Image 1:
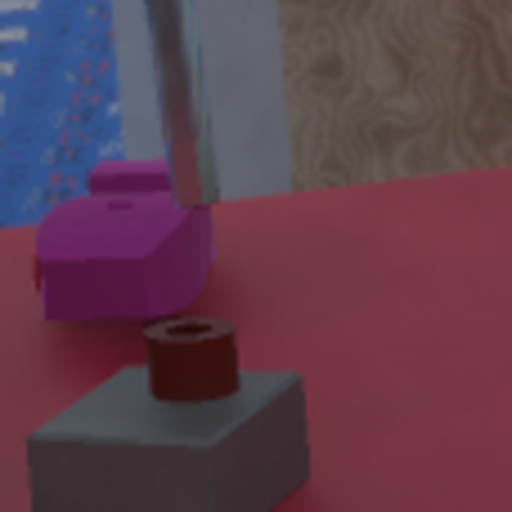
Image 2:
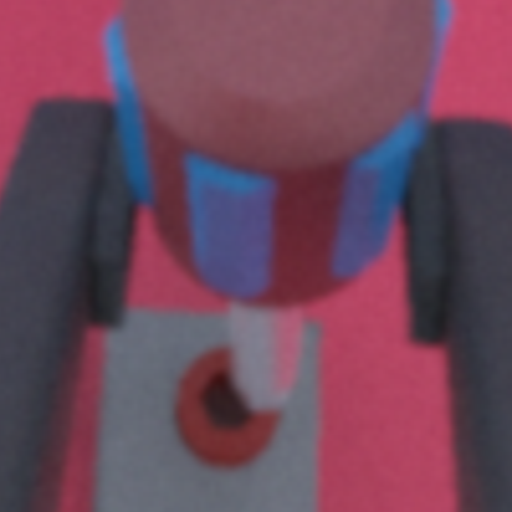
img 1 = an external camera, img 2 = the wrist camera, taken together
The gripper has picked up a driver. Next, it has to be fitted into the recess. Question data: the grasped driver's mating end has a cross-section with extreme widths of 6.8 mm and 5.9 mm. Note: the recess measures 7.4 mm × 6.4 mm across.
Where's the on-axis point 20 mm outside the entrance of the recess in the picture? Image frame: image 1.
(177, 195)
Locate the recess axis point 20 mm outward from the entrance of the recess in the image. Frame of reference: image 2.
(236, 367)
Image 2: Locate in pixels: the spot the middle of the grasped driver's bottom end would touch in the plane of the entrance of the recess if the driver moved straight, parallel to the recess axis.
(255, 412)
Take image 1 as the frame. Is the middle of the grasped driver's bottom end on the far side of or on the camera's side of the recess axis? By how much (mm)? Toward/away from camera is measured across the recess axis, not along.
2.2 mm to the camera's side
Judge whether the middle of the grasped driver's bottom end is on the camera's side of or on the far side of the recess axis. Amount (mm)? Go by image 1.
2.2 mm to the camera's side
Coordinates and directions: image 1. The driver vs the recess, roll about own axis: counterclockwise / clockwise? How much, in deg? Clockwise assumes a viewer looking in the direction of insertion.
6 degrees counterclockwise
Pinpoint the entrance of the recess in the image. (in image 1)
(189, 329)
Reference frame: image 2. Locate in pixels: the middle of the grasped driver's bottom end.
(263, 381)
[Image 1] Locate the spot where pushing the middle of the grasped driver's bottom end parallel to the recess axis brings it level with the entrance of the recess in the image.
(207, 332)
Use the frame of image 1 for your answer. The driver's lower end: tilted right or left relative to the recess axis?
right
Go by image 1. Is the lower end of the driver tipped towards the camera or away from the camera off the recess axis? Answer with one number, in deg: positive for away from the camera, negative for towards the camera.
-1
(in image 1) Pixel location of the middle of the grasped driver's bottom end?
(196, 204)
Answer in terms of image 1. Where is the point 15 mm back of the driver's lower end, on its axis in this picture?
(183, 101)
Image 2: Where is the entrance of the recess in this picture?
(229, 400)
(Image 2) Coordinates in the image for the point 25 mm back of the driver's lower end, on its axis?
(265, 332)
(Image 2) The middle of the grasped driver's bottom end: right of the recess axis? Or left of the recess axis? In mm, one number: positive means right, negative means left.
3.1
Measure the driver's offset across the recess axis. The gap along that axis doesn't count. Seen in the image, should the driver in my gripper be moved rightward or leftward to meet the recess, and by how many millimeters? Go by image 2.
Leftward, 3.1 mm
